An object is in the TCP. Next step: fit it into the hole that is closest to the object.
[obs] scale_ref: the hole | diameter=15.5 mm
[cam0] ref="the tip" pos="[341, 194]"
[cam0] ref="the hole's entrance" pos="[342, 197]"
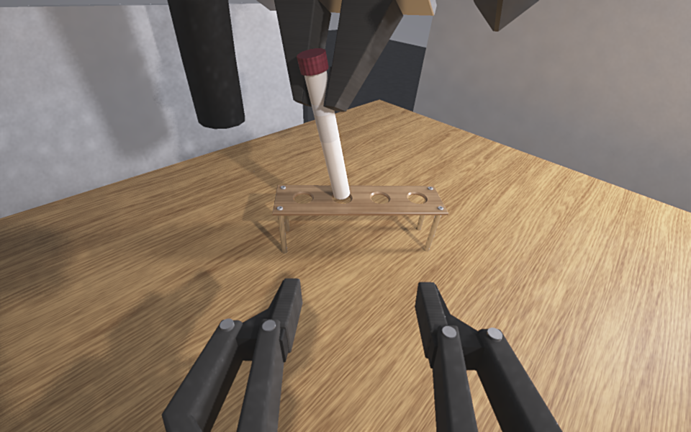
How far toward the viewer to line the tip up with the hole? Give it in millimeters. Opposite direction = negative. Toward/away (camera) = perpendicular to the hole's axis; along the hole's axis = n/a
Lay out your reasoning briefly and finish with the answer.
Tip at [341, 194], hole at [342, 197]
Gap along the axis ≈ 1.6 mm
Pushed straight in, it lands at [341, 196]
Its miss has a component of 1.3 px away from the viewer
Scale that way ≈ 0.68 px/mm
Offset = 1.3 / 0.68 = 1.9 mm
Answer: 1.9
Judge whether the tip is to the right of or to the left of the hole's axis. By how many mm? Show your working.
Tip at [341, 194], hole at [342, 197]
Gap along the axis ≈ 1.6 mm
Pushed straight in, it lands at [341, 196]
Its miss has a component of 0.4 px to the left
Scale that way ≈ 1.15 px/mm
Offset = 0.4 / 1.15 = 0.3 mm
Answer: 0.3 mm left
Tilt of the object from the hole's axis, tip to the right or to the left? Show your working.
Tip at [341, 194]
50 mm back along its center line: [330, 144]
If it were straight, that would be at [345, 140]
The difference has a component of 13.9 px to the left
At about 1.33 px/mm, that's 13.9 / 1.33 = 10.5 mm
Its tail end leans asin(10.5 / 50) = 12° that way, so its tip points to the right
Answer: Right
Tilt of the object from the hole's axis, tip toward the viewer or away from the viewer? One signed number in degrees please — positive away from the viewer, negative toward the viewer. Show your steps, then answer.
Tip at [341, 194]
50 mm back along its center line: [330, 144]
If it were straight, that would be at [345, 140]
The difference has a component of 2.8 px toward the viewer
At about 0.6 px/mm, that's 2.8 / 0.6 = 4.7 mm
Its tail end leans asin(4.7 / 50) = 5° that way, so its tip points away from the viewer
Answer: 5
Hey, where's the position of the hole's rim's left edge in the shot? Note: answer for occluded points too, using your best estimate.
[333, 196]
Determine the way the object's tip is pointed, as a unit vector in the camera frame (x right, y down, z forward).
[0.16, 0.70, 0.70]
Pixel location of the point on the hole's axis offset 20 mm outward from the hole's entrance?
[343, 177]
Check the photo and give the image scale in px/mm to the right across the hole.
1.2
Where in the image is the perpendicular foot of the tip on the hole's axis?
[342, 195]
